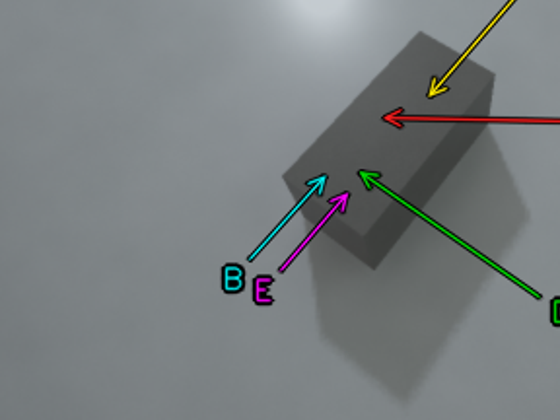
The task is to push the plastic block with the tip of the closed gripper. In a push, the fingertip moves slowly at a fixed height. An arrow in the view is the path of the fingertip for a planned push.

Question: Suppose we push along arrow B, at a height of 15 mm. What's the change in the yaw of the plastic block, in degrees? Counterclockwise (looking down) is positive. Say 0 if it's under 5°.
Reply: -11
